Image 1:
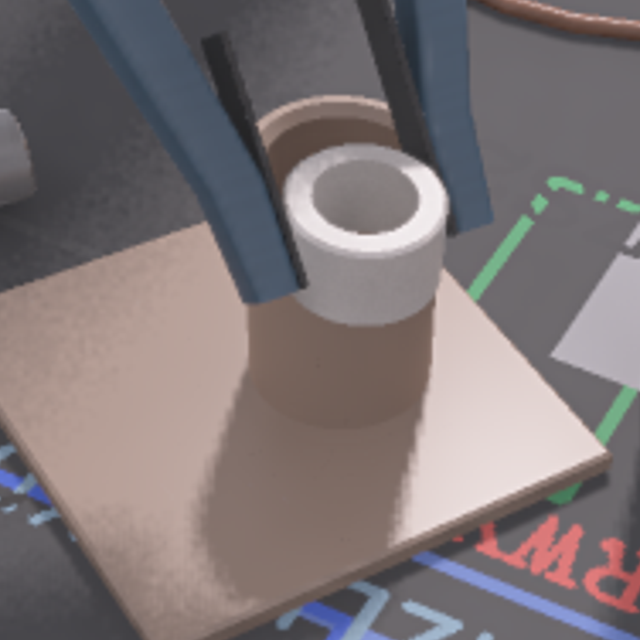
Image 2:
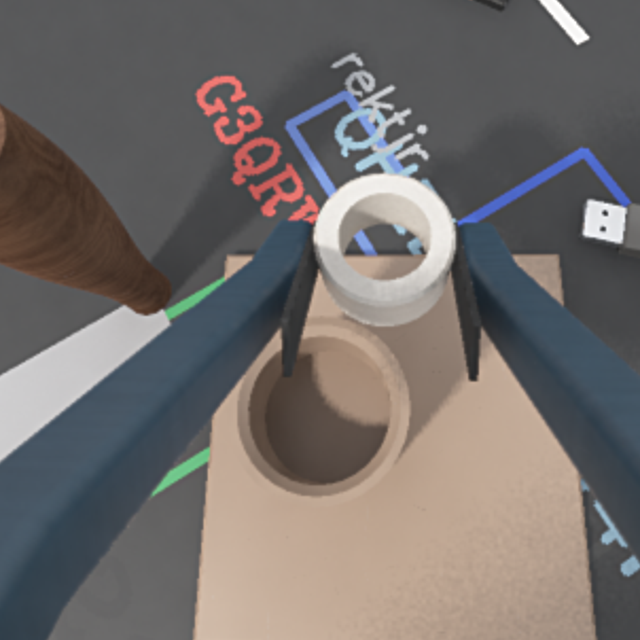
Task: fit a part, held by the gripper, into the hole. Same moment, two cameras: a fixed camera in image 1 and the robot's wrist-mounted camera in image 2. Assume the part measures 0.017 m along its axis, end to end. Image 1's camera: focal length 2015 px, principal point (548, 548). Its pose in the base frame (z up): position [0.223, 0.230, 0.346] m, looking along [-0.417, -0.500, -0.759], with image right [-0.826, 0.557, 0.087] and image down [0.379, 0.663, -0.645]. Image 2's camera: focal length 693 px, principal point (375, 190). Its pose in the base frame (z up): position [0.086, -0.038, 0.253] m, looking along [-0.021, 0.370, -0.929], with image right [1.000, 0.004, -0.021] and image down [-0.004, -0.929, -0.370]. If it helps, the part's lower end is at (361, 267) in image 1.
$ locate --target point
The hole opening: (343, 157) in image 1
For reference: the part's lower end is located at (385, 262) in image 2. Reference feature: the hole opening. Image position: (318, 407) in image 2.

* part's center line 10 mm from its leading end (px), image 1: (363, 225)
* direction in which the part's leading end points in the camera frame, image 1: [-0.11, 0.61, 0.78]
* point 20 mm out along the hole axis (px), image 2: (307, 398)
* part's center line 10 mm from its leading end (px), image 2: (384, 247)
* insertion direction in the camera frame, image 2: [0.02, 0.37, 0.93]
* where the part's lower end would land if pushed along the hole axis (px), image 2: (385, 265)
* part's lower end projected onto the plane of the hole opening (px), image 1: (361, 277)
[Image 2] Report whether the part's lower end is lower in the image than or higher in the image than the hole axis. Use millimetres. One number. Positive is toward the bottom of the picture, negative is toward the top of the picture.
-30
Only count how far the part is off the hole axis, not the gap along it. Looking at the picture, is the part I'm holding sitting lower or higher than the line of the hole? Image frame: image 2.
higher
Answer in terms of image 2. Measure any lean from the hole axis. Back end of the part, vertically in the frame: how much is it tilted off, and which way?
3°, up
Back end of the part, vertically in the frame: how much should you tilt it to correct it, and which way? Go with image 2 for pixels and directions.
3°, down
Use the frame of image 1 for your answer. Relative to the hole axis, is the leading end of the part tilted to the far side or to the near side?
far side
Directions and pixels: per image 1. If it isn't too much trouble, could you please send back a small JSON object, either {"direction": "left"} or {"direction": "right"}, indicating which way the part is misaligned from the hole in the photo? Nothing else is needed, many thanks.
{"direction": "right"}
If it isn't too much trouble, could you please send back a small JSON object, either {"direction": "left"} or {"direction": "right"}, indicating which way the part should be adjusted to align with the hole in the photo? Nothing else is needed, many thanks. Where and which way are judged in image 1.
{"direction": "left"}
